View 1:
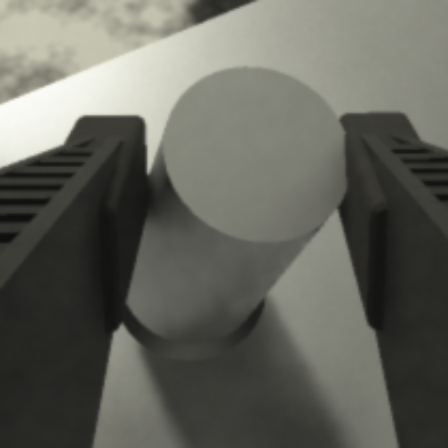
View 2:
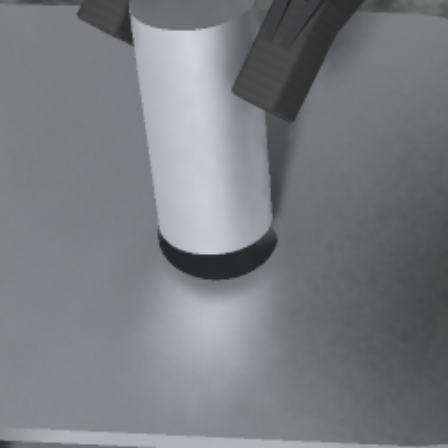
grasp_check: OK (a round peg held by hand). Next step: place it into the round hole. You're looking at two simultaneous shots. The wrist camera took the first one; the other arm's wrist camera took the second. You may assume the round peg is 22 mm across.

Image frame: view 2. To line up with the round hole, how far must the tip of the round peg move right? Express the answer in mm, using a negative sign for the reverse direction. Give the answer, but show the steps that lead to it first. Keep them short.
Lower end at (215, 220), round hole at (218, 232)
Gap along the axis ≈ 4.1 mm
Pushed straight in, it lands at (216, 234)
Its miss has a component of 1.9 px left
Scale that way ≈ 5.08 px/mm
Offset = 1.9 / 5.08 = 0.4 mm
=> 0.4
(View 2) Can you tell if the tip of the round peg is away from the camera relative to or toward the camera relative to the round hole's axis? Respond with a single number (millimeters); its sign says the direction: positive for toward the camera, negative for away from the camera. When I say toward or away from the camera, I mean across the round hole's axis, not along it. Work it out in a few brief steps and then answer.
View 2: lower end at (215, 220), round hole at (218, 232)
View 1: lower end at (190, 273), round hole at (190, 288)
Let g be the gap along the axis, d the offset away from view 2's camera, and s the offset to the right in view 2
s ≈ -0.4 mm
In view 2 it looks 2.4 mm out along the axis: 0.65 g + 0.76 d = 2.4
In view 1 it looks 2.3 mm out along the axis: 0.45 g - 0.74 d - 0.5 s = 2.3
Solving: g = 4.1 mm, d = -0.3 mm
=> 0.3
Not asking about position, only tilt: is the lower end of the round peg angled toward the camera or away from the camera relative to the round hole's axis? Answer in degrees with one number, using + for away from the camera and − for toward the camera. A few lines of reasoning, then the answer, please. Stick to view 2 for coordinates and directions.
If it were straight, the round peg would be seen about 41° from end-on
It's seen about 55° from end-on
Its top leans 55 - 41 = 14° away from the camera, so its lower end points toward the camera
=> -14
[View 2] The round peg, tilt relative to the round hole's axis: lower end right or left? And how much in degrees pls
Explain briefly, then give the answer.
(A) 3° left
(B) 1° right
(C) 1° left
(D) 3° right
Lower end at (215, 220)
30 mm back along its center line: (201, 82)
If it were straight, that would be at (210, 107)
The difference has a component of 7.9 px left
At about 5.63 px/mm, that's 7.9 / 5.63 = 1.4 mm
Its top leans asin(1.4 / 30) = 3° that way, so its lower end points right
=> D
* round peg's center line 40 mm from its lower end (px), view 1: (247, 172)
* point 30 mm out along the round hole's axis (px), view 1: (189, 186)
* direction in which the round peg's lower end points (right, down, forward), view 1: [-0.21, 0.40, 0.89]
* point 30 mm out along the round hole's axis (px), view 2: (213, 122)
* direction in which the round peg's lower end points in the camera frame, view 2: [0.09, 0.72, 0.69]
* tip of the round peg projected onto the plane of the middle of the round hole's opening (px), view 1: (190, 285)
